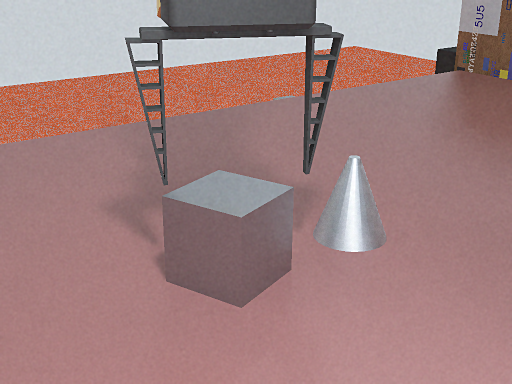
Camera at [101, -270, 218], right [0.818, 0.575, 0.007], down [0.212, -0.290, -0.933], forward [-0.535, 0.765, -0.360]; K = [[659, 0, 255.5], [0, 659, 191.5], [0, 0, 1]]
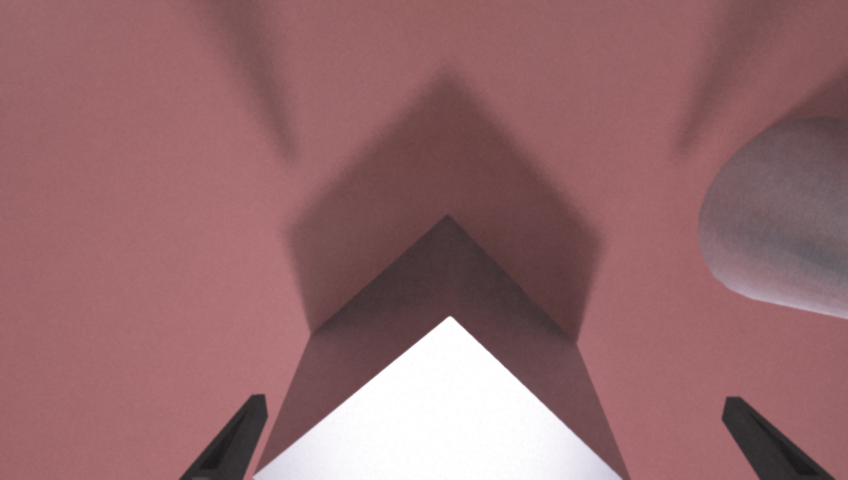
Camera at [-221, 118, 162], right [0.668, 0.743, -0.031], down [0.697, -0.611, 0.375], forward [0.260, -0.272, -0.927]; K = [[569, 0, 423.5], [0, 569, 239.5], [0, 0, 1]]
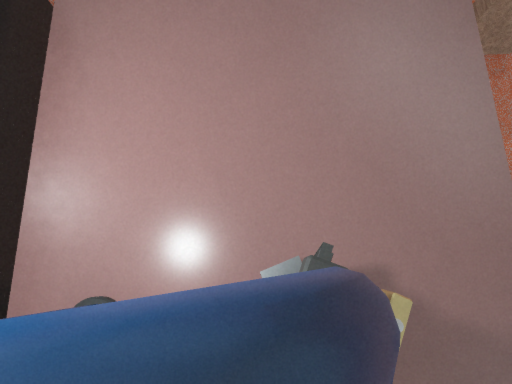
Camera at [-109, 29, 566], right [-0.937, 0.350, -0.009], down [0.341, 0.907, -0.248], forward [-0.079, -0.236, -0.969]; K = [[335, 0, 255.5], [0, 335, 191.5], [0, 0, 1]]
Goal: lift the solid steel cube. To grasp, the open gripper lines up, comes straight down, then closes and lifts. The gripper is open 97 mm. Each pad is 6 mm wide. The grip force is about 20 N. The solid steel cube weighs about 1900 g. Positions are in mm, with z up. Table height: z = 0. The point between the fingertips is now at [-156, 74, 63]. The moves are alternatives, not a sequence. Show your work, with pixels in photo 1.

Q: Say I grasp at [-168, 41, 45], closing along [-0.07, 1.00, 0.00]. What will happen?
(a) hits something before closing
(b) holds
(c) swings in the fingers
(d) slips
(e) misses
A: Open fingertips: [146, 238] and [232, 190]
Their height above the table: 45 mm
Way in: clear.
The fingers overlap it by 17 mm from their tips.
Width at the pads: 62 mm
Once gripped, the pads press on it head-on.
Weight: about 1900 g
Center of mass: [229, 234], 23 mm horizontally from the middle of where it's gripped
That's more twist than the pads can resist.
Answer: c

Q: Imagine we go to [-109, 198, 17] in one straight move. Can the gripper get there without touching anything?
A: Path of the gripper's tip: [237, 178] to [373, 200]
Height above the table: 63 mm to 17 mm
After 25 mm, a finger hits the solid steel cube at [198, 179].
Answer: No
